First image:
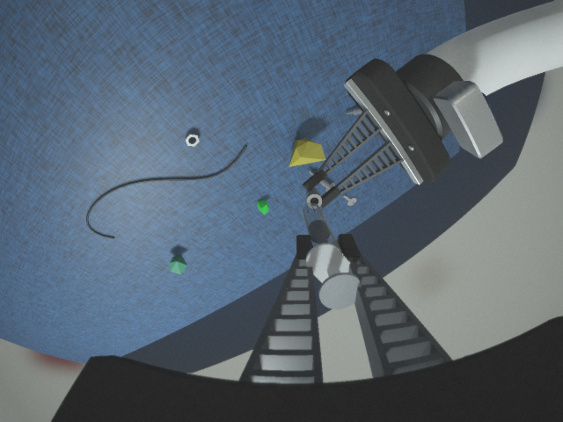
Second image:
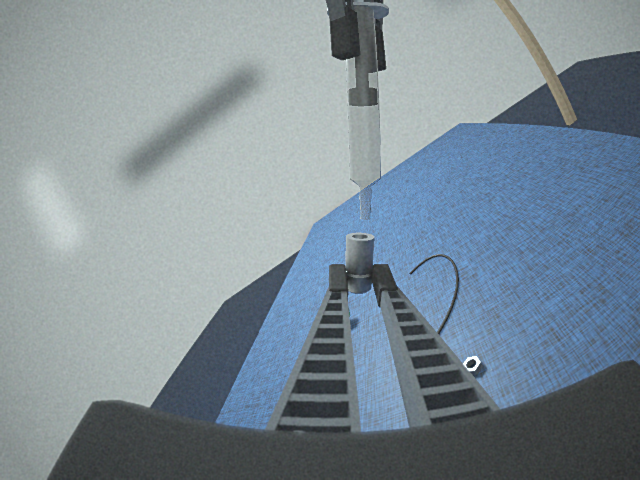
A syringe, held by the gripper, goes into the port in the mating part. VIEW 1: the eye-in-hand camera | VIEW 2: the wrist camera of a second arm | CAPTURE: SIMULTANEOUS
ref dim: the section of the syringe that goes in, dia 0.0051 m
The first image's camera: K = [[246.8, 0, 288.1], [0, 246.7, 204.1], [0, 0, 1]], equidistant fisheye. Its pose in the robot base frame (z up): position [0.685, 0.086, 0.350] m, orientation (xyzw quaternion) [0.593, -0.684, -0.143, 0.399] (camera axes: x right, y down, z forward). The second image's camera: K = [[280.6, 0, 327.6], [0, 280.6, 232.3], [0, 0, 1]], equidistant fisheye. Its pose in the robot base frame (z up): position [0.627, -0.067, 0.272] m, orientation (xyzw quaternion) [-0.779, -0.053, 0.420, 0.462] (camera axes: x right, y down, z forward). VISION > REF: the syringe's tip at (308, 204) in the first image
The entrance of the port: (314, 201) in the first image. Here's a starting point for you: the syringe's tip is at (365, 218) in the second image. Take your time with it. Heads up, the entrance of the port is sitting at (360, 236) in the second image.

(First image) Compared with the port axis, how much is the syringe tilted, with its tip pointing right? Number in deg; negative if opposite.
-3
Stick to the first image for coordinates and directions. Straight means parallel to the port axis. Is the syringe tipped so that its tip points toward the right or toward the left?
Its tip points toward the left.
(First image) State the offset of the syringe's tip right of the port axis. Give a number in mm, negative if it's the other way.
-4.5
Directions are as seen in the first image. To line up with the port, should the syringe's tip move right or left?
right
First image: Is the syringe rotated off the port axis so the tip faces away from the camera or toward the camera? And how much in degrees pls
toward, 1 deg
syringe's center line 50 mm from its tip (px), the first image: (319, 231)
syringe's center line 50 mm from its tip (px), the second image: (362, 96)
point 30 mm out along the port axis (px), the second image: (361, 161)
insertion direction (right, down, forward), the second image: [0.00, 0.96, 0.27]
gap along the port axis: 6.6 mm
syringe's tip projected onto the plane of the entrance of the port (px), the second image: (365, 233)
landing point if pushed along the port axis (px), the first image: (308, 202)
